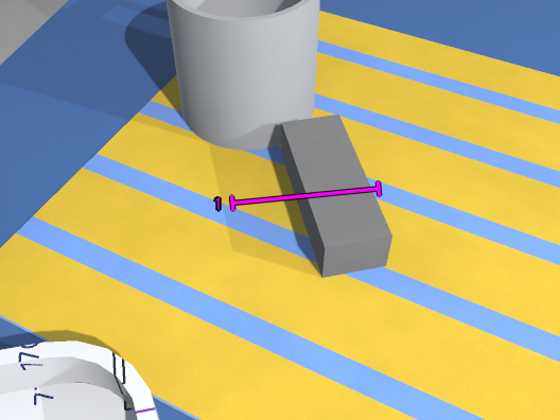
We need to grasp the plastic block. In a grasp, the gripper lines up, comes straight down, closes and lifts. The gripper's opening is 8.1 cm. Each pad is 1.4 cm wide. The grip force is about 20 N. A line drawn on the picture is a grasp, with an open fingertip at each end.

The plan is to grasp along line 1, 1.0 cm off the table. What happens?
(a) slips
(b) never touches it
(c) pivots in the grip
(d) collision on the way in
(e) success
e
